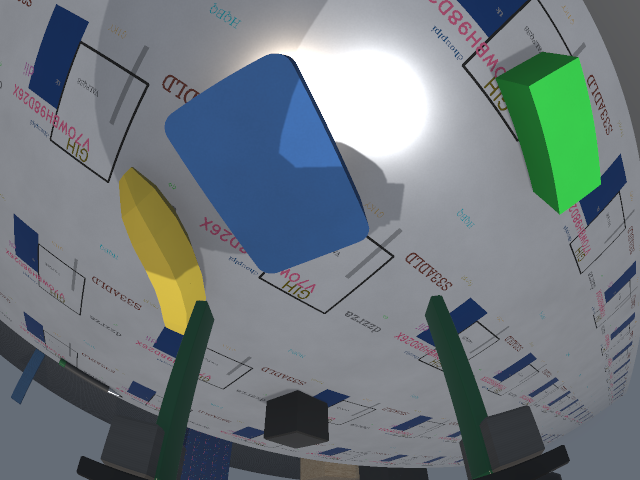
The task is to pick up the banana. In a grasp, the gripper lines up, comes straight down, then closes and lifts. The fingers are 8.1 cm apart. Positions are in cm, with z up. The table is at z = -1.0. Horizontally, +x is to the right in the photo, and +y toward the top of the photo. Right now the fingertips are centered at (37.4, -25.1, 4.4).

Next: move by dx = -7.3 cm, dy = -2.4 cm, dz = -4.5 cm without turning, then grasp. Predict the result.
It's held firmly, and lifts cleanly.
